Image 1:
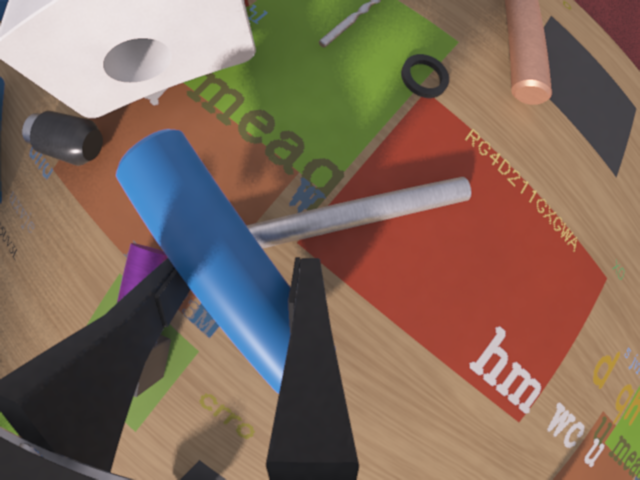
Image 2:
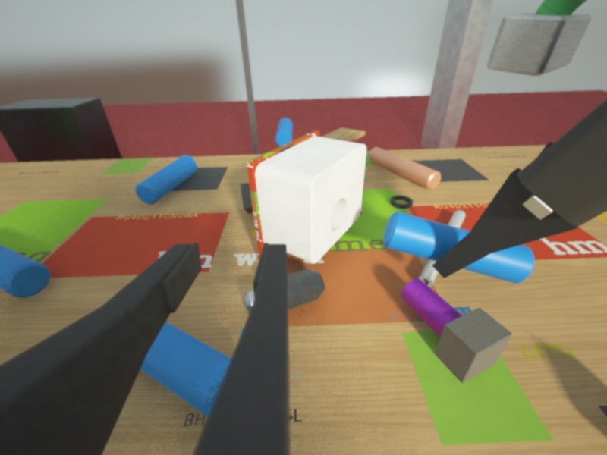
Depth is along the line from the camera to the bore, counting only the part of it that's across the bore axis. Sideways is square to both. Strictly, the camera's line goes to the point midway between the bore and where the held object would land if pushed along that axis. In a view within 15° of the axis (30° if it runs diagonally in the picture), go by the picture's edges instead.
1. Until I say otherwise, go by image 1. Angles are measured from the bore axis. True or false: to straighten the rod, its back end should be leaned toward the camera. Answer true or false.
true
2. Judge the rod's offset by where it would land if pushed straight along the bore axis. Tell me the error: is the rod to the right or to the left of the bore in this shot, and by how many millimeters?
To the right, 1 millimeter
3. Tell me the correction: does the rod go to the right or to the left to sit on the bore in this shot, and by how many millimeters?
To the left, 1 millimeter
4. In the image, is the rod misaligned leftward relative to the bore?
No
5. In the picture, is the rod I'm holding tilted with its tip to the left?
Yes
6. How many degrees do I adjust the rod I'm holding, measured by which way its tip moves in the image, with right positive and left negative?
23.0°
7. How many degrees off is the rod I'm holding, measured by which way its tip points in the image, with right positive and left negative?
-23.0°
